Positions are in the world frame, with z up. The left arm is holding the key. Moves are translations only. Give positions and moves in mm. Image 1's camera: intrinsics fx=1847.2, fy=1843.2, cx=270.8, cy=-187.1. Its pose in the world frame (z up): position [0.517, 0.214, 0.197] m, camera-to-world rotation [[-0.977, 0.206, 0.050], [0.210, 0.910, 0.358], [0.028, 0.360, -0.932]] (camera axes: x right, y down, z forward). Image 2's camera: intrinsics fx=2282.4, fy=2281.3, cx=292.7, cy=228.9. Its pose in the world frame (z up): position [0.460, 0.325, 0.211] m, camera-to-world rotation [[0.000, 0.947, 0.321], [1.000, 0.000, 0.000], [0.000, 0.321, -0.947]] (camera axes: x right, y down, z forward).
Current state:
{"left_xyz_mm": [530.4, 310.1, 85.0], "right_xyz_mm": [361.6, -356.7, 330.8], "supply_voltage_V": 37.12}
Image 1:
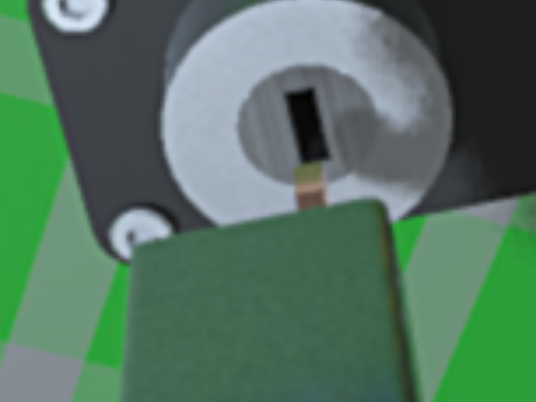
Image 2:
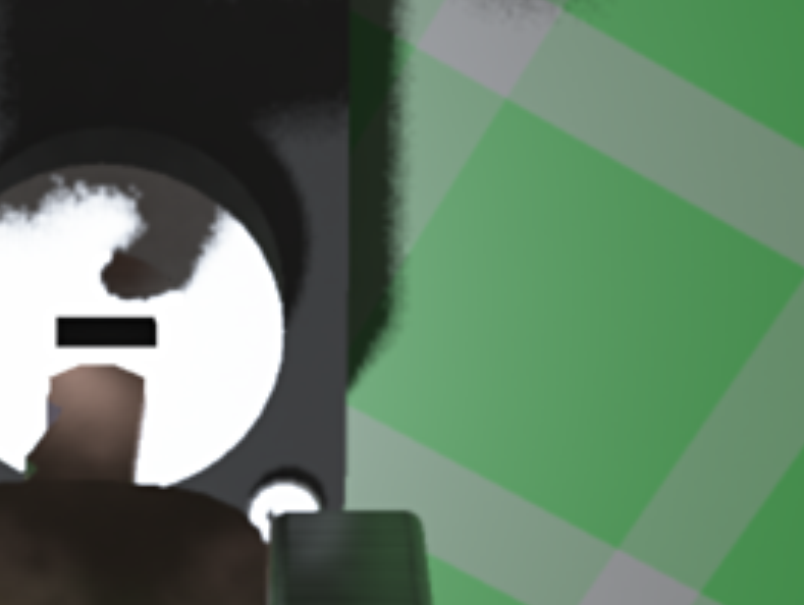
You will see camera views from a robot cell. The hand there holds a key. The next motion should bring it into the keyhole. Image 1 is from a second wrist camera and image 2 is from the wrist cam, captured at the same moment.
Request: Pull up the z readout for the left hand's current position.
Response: 85.0 mm
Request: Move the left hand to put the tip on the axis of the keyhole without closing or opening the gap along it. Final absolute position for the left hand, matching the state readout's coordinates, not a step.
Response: [530.4, 310.0, 85.0]
